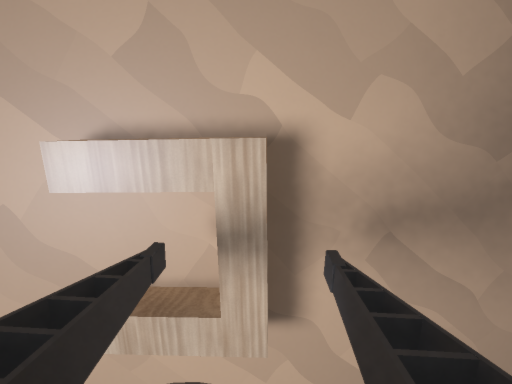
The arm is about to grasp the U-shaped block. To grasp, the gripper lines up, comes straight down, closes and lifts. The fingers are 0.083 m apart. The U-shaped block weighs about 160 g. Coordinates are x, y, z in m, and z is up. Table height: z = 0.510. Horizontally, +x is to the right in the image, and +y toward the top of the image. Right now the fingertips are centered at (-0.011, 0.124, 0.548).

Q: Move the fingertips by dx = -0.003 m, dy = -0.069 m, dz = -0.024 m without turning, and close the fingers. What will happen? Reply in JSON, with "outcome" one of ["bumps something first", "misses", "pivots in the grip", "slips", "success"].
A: {"outcome": "bumps something first"}

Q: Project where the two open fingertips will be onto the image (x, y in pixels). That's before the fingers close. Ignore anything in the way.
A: (182, 332) and (306, 339)

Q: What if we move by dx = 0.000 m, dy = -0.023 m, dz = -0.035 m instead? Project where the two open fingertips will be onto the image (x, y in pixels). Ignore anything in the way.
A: (187, 262) and (311, 268)

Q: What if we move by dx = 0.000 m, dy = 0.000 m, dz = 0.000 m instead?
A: (166, 254) and (324, 262)

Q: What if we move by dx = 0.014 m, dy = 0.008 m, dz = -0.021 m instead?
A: (201, 227) and (342, 233)

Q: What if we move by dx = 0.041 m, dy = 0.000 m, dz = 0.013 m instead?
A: (239, 269) and (419, 278)

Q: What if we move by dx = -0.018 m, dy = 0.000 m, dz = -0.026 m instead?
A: (154, 235) and (286, 241)

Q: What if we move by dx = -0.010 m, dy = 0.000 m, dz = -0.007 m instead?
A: (152, 248) and (302, 255)
